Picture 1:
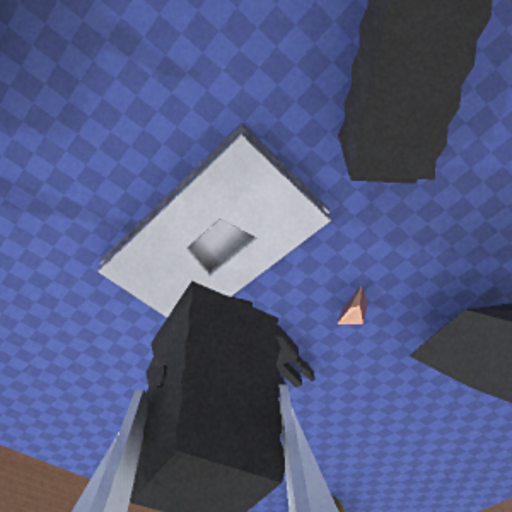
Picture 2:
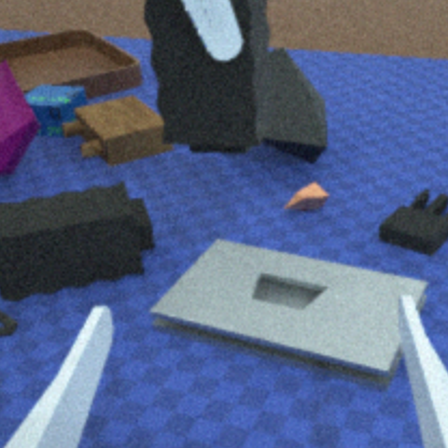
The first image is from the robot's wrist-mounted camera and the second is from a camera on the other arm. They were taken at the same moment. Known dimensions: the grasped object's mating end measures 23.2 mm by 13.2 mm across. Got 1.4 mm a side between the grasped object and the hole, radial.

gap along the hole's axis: 0.060 m
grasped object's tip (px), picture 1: (214, 316)
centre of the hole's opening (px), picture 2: (285, 290)
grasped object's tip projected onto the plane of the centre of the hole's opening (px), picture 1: (218, 207)
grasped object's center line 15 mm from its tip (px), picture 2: (218, 97)
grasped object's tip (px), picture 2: (222, 144)
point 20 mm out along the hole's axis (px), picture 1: (217, 278)
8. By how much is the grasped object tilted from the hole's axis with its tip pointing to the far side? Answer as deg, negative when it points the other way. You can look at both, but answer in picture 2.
+1
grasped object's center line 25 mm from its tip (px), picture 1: (210, 379)
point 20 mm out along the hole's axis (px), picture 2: (283, 243)
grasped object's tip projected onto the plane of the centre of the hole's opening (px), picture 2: (237, 302)
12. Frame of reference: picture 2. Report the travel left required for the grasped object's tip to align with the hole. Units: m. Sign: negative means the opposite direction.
-0.017
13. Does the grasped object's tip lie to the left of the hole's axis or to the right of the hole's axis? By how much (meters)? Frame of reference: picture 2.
0.017 m left
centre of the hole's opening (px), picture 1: (218, 246)
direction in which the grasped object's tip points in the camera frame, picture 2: [0.04, 0.84, 0.54]
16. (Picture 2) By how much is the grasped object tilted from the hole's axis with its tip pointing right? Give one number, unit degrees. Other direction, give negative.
0
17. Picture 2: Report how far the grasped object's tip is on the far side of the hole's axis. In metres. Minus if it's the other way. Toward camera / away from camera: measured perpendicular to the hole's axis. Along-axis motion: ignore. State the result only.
-0.005
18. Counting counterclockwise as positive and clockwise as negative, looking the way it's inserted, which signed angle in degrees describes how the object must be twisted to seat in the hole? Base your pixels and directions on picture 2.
-15°
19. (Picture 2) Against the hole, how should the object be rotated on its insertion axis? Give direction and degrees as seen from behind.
Clockwise 15°
